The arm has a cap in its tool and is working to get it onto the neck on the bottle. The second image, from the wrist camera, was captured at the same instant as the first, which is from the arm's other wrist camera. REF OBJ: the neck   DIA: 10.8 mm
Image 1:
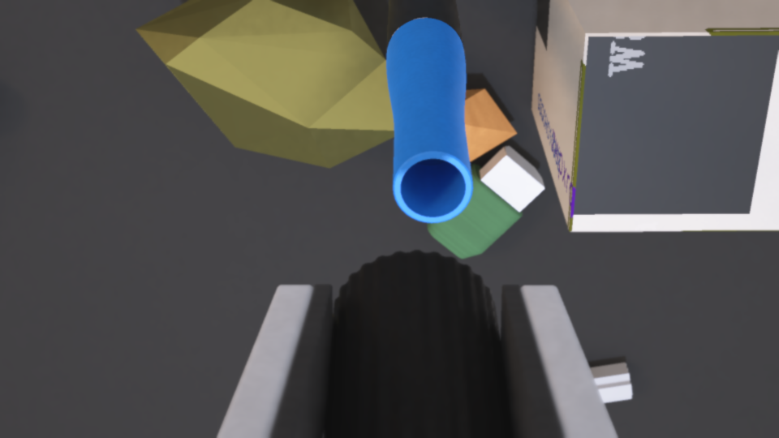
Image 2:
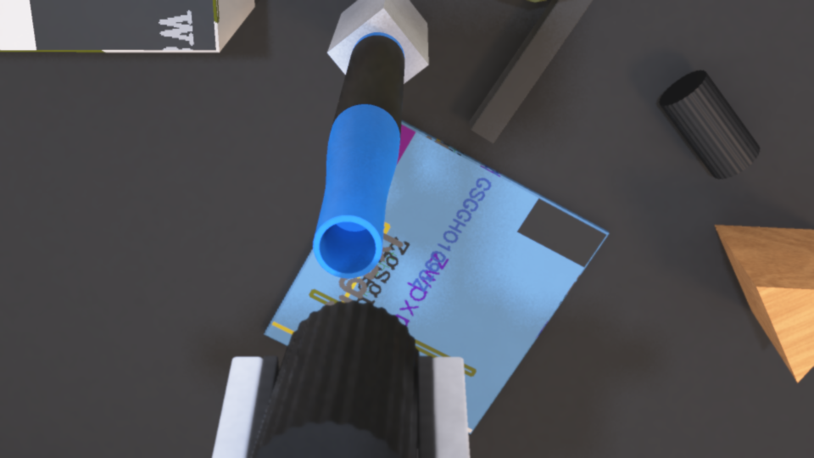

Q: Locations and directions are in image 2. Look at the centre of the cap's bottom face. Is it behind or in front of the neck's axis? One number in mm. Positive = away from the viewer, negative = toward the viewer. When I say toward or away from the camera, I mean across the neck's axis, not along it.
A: +0.9
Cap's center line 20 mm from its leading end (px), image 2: (338,441)
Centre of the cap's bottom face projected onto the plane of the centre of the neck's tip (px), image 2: (365,255)
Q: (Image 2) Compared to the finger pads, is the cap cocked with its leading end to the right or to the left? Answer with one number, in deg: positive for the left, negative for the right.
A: -1.4
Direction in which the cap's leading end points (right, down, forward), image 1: [0.00, -0.54, 0.84]
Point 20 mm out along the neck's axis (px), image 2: (338,306)
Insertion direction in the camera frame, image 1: [0.01, -0.46, 0.89]
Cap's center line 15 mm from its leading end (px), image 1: (417,418)
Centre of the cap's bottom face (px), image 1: (414,316)
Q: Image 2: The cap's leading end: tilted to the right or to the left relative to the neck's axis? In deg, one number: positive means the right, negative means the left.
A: +1.6
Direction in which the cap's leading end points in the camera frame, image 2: [0.03, -0.30, 0.95]
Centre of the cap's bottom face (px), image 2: (352,363)
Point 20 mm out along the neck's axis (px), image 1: (437,263)
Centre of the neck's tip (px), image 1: (433,188)
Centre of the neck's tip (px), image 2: (347,247)
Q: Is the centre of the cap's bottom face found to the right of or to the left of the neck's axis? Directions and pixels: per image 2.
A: Right
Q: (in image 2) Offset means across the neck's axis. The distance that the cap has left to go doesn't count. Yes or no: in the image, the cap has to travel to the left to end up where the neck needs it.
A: Yes
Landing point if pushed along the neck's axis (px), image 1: (412,180)
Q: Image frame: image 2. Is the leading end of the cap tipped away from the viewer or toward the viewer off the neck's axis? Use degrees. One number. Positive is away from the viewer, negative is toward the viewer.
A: +5.0
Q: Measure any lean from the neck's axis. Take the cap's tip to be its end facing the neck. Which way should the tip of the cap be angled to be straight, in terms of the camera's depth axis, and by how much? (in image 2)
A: Toward the camera, 5.0°
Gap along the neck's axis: 33.2 mm
